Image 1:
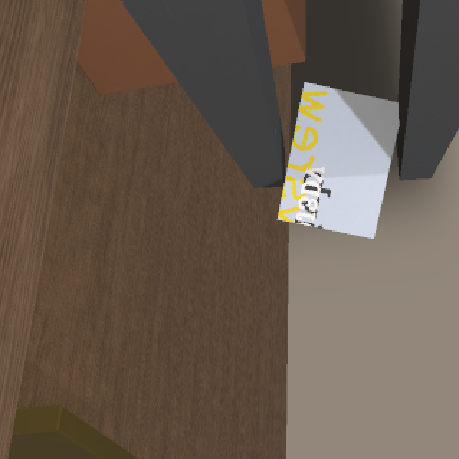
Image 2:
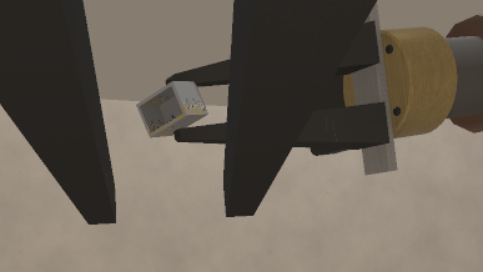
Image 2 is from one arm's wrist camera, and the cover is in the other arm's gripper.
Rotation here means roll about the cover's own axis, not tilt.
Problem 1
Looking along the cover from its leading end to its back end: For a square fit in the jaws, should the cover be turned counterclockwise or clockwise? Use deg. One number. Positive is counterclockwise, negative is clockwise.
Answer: -15
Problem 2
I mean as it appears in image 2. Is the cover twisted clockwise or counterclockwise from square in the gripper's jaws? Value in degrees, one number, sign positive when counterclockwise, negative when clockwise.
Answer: 15
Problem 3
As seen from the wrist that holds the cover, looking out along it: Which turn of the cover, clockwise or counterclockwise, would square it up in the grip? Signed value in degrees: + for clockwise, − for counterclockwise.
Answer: -15
